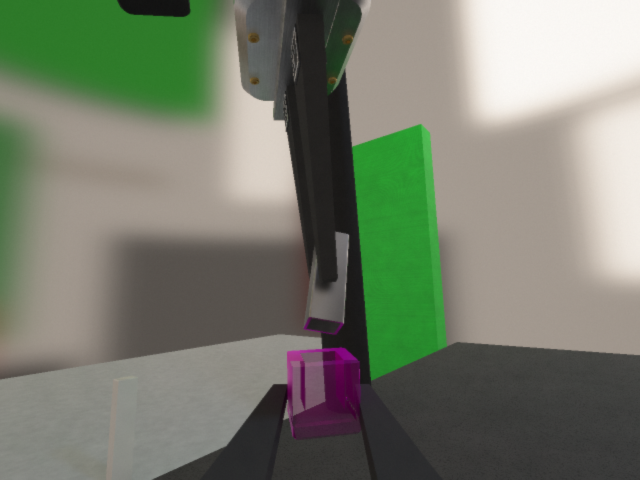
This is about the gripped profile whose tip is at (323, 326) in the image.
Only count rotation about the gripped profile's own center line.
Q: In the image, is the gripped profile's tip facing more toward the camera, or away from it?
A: toward
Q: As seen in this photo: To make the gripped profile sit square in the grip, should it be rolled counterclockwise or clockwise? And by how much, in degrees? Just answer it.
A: clockwise, 3°
